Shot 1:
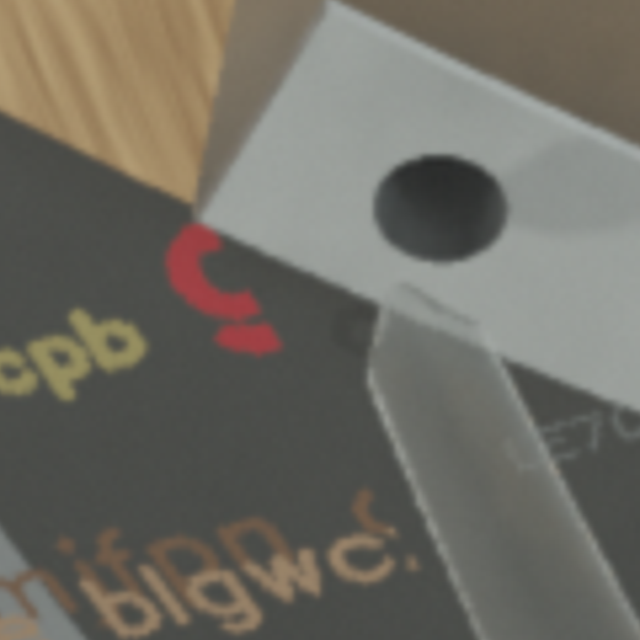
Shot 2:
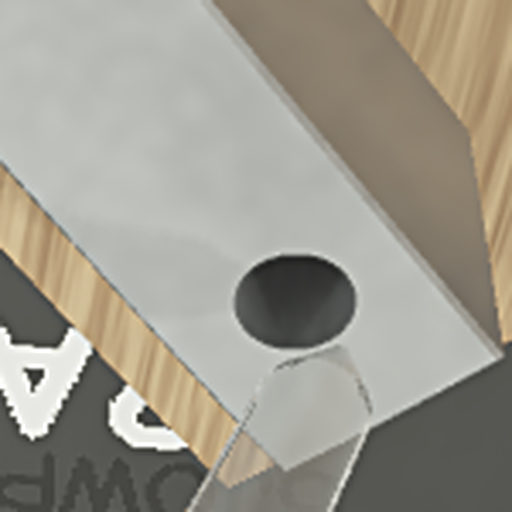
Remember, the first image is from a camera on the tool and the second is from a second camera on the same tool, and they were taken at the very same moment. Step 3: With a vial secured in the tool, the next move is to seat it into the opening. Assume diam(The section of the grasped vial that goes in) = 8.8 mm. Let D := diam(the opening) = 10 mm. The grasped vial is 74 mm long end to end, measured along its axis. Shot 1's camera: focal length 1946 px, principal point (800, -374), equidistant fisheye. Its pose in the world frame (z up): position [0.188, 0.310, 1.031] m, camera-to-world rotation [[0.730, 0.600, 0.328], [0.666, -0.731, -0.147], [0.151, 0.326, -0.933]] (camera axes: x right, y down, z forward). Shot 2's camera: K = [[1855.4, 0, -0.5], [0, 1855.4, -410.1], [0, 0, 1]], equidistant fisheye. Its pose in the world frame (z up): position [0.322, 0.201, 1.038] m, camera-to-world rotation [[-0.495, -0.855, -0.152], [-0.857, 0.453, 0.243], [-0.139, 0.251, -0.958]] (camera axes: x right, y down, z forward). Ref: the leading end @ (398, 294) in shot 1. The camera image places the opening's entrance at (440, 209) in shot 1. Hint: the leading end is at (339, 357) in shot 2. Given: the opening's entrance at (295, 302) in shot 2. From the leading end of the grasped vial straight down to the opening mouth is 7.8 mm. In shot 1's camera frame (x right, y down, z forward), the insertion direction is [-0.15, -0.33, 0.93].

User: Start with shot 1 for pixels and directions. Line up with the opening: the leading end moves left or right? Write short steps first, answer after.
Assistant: Leading end at (398, 294), opening at (440, 209)
Gap along the axis ≈ 7.8 mm
Pushed straight in, it lands at (400, 229)
Its miss has a component of 39.2 px left
Scale that way ≈ 13.56 px/mm
Offset = 39.2 / 13.56 = 2.9 mm
=> Right

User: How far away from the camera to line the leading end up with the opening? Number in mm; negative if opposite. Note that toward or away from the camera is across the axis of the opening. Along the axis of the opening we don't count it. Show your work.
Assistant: Shot 1: leading end at (398, 294), opening at (440, 209)
Shot 2: leading end at (339, 357), opening at (295, 302)
Let g be the gap along the axis, d the offset away from shot 1's camera, and s the offset to the right in shot 1
s ≈ -2.9 mm
In shot 1 it looks 6.1 mm out along the axis: 0.59 g + 0.81 d + 0.01 s = 6.1
In shot 2 it looks 4.4 mm out along the axis: 0.59 g - 0.71 d - 0.38 s = 4.4
Solving: g = 7.8 mm, d = 1.9 mm
=> -1.9

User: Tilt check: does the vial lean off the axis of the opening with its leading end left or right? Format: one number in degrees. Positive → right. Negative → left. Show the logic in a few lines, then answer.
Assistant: Leading end at (398, 294)
30 mm back along its center line: (538, 592)
If it were straight, that would be at (391, 605)
The difference has a component of 148.0 px right
At about 17.09 px/mm, that's 148.0 / 17.09 = 8.7 mm
Its rear end leans asin(8.7 / 30) = 17° that way, so its leading end points left
=> -17

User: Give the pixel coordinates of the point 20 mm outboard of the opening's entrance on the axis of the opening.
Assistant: (439, 388)

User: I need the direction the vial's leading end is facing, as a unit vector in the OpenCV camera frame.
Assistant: [-0.43, -0.33, 0.84]

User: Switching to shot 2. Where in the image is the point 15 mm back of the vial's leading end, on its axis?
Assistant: (288, 457)

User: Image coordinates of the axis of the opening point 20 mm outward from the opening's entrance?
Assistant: (293, 462)

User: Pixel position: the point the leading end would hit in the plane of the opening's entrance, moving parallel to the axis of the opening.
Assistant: (337, 299)

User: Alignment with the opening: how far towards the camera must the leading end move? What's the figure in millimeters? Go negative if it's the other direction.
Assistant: -0.3
